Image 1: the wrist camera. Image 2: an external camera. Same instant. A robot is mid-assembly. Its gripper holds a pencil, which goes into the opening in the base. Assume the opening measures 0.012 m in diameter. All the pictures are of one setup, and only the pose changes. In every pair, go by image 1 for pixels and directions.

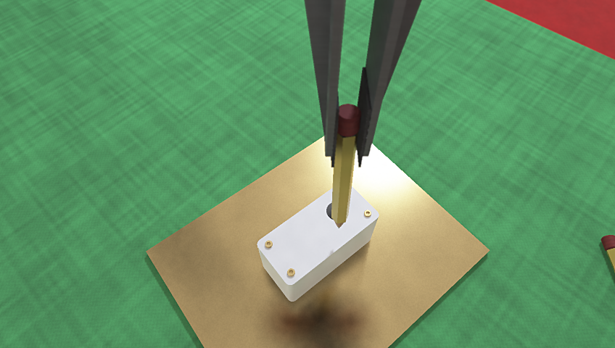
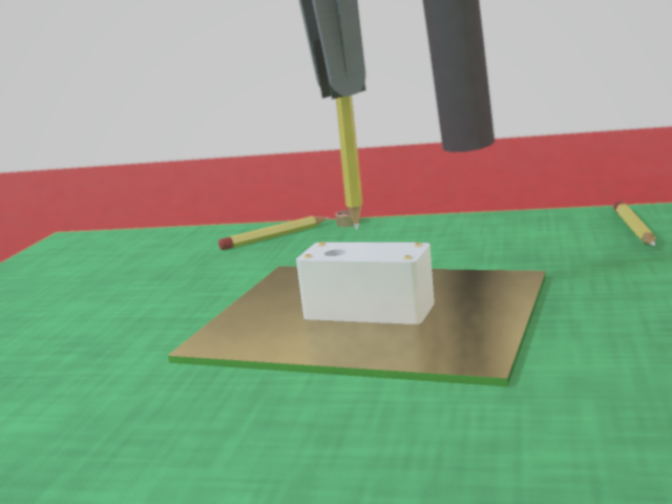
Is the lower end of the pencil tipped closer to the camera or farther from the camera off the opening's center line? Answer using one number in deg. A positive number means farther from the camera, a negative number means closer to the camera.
0
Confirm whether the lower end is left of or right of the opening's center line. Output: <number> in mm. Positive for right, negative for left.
3
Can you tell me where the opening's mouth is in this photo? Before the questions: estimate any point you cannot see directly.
(336, 210)
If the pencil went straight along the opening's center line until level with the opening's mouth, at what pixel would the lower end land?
(337, 234)

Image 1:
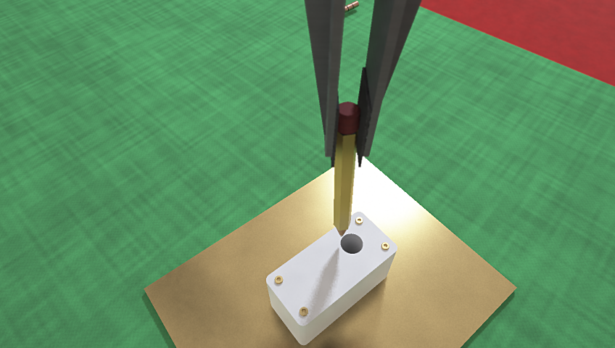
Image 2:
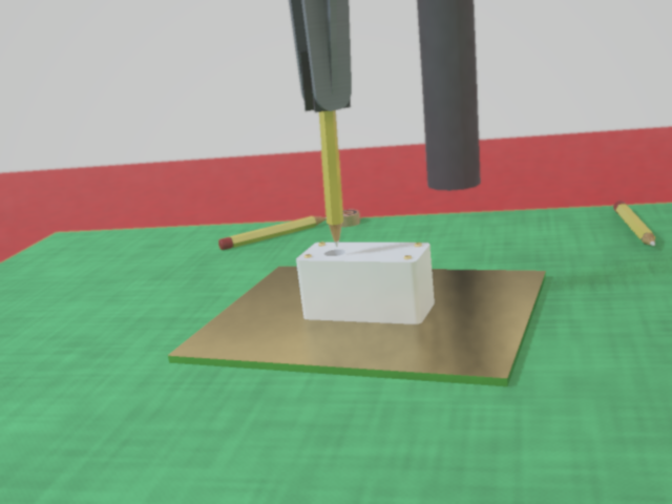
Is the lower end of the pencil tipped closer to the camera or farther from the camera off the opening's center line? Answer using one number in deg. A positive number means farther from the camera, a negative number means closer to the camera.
2
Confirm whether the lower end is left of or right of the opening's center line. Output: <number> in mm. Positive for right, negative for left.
-6
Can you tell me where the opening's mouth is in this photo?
(351, 243)
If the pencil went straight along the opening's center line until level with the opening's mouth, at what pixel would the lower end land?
(340, 240)

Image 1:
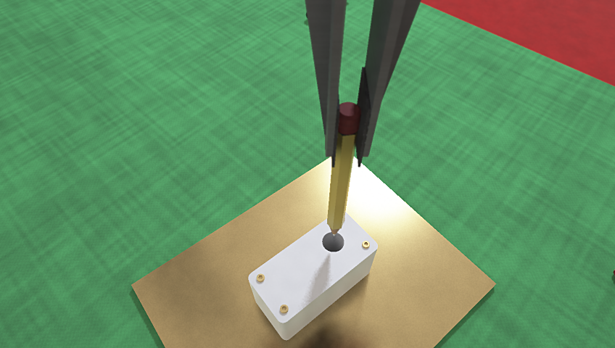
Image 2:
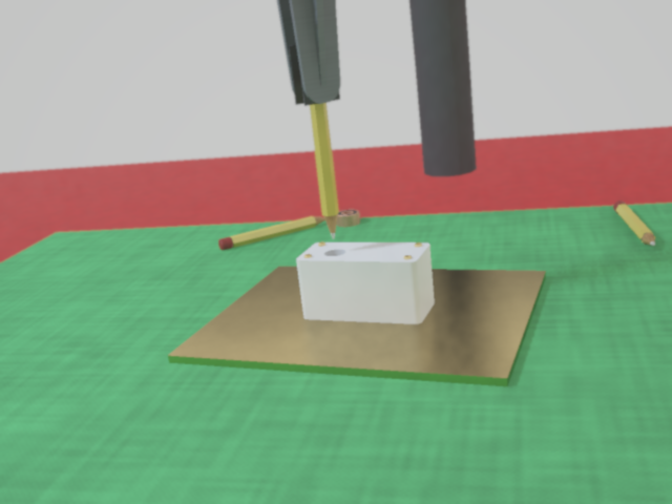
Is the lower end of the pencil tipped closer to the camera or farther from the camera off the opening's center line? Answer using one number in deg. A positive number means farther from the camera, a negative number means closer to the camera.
0
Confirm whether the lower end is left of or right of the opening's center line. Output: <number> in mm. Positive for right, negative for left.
0
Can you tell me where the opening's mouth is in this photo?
(333, 241)
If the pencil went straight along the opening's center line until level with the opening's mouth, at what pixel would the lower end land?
(333, 241)

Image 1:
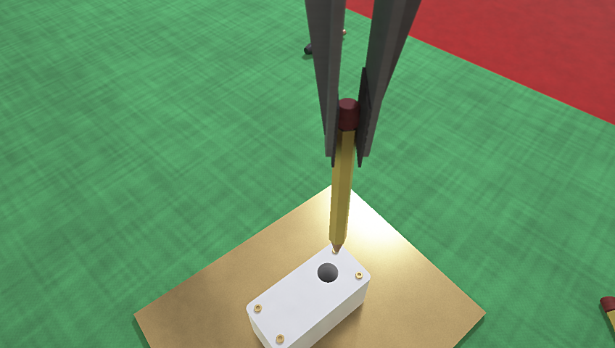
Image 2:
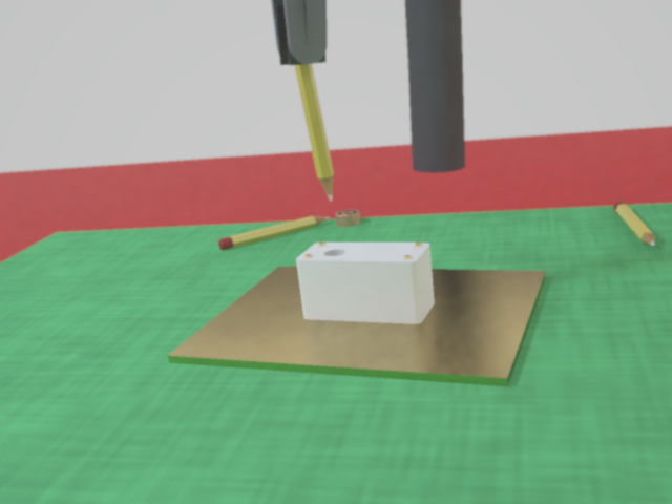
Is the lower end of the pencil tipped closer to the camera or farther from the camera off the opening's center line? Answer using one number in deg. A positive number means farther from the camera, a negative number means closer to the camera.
-6
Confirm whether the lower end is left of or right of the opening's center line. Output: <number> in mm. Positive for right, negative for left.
4
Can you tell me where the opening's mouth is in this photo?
(327, 272)
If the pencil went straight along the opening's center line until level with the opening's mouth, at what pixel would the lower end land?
(333, 277)

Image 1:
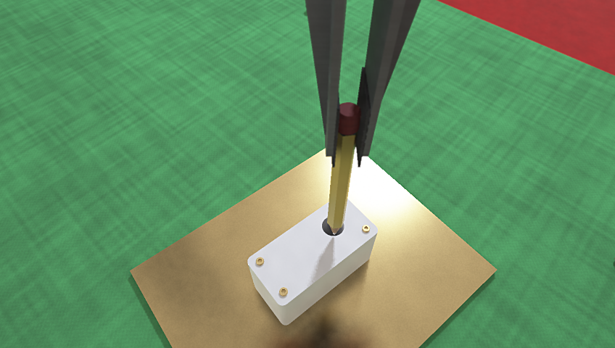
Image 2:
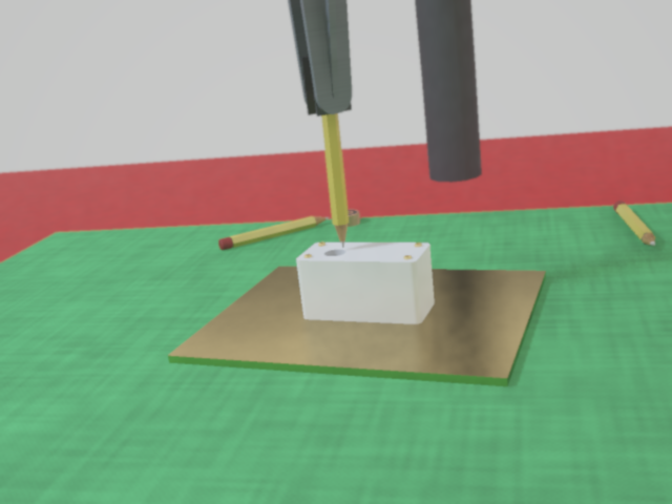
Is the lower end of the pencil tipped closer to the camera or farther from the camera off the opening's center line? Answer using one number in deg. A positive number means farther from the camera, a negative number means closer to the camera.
1
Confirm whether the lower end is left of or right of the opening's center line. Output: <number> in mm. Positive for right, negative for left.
1
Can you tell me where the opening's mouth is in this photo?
(333, 226)
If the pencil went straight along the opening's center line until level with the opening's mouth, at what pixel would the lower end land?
(334, 235)
